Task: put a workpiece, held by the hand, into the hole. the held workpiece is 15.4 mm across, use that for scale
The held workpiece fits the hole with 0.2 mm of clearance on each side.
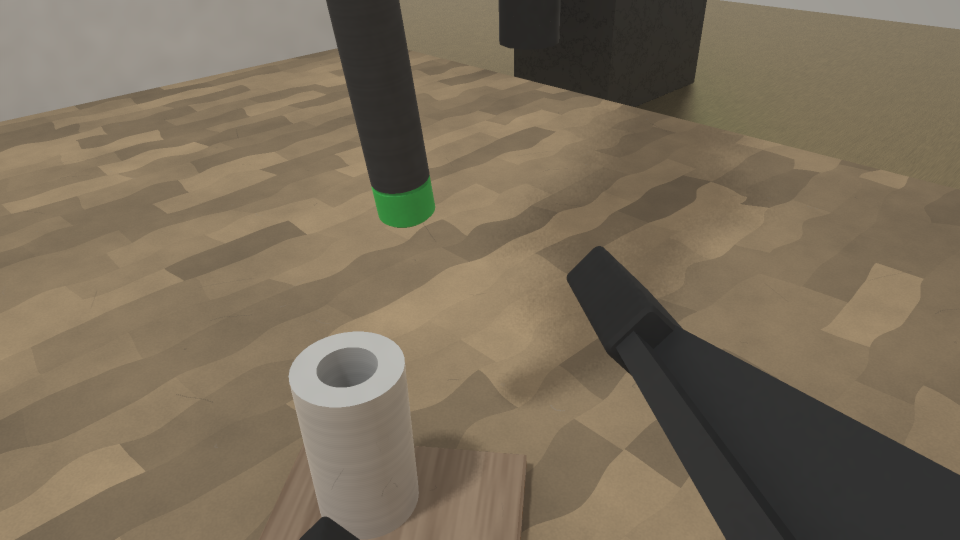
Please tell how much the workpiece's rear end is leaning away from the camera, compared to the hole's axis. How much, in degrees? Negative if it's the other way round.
-6
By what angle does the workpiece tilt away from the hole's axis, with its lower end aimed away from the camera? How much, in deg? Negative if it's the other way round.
6
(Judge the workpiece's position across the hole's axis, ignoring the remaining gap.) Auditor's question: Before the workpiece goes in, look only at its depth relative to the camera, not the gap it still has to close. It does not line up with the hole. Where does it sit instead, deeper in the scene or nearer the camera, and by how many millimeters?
Deeper in the scene, 23.2 mm
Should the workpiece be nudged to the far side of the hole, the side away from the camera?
No
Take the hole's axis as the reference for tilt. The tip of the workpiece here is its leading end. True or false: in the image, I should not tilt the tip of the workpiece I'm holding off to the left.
False
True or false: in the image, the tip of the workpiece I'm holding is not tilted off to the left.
True
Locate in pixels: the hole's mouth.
(347, 366)
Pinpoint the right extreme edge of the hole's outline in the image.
(378, 362)
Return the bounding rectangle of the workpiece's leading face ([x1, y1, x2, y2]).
[383, 199, 432, 227]
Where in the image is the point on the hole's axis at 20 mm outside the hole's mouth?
(336, 303)
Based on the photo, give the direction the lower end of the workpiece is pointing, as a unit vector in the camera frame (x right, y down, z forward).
[0.10, 0.77, 0.63]
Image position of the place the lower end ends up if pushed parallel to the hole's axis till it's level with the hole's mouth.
(415, 305)
